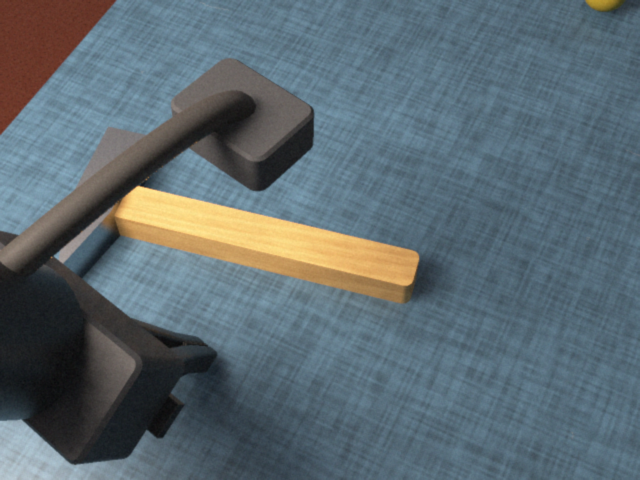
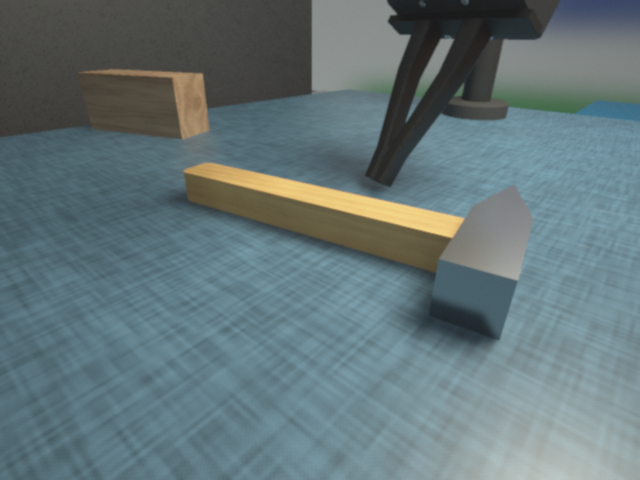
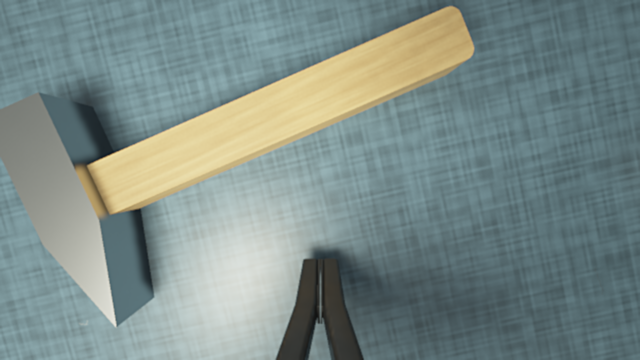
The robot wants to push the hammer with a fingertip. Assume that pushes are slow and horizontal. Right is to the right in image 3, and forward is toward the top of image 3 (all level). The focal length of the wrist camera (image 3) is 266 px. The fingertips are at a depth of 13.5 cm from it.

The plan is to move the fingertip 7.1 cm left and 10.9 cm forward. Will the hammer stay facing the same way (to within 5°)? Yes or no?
No
